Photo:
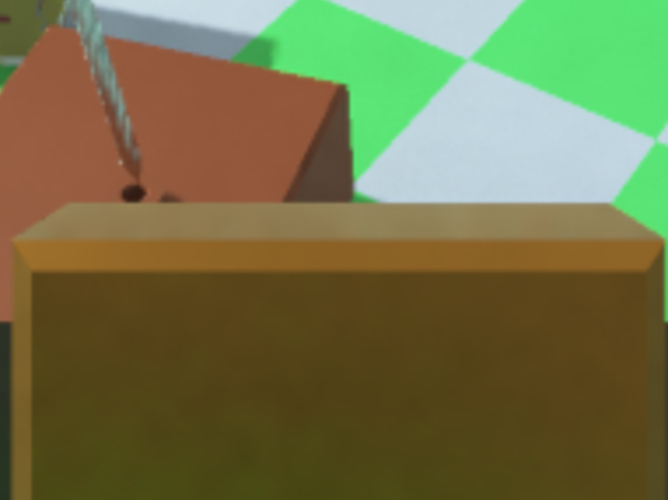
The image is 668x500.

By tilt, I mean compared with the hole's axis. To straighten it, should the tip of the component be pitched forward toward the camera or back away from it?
The tip should be pitched back away from the camera.
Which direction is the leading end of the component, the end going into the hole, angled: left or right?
right
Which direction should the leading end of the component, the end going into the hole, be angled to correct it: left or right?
left
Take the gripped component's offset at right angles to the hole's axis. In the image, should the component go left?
Yes
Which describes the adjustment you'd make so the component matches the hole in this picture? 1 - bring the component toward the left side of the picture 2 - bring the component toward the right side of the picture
1
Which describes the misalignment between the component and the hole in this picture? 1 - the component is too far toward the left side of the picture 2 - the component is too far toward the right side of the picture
2
